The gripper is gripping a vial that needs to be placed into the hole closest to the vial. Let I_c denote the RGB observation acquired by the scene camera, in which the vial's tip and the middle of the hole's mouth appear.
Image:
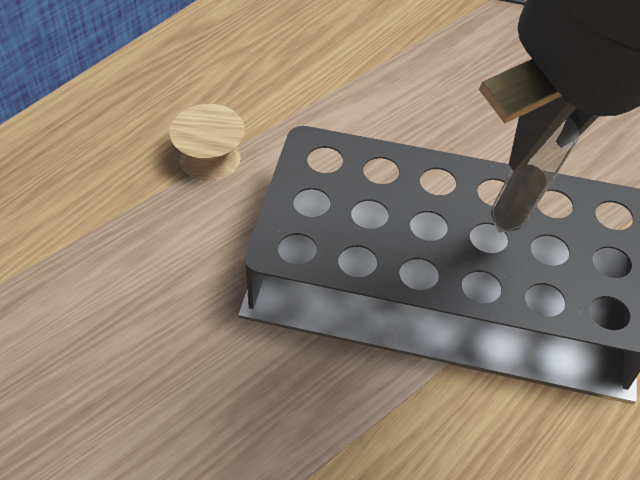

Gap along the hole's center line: 11.1 mm
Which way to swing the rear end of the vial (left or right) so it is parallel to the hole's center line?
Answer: Left
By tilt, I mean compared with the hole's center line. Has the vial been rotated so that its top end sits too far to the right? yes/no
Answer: yes
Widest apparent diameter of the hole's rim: 39 px
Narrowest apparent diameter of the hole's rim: 30 px
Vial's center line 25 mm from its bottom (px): (513, 207)
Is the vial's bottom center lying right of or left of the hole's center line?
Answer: Right
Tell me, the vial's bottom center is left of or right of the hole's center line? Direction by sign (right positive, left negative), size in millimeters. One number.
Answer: 4.5
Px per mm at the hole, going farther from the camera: 1.4
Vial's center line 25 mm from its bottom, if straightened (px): (509, 199)
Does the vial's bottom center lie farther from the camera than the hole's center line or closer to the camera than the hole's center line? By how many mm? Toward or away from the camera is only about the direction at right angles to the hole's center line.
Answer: 0.8 mm closer
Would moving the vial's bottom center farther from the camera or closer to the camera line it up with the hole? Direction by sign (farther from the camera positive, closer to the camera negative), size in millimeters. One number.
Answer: 0.8
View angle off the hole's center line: 39 degrees
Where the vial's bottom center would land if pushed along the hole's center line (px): (496, 240)
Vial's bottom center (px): (500, 228)
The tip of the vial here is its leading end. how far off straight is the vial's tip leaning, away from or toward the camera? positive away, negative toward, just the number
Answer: +10°
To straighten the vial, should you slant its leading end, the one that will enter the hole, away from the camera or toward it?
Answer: toward
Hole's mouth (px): (489, 237)
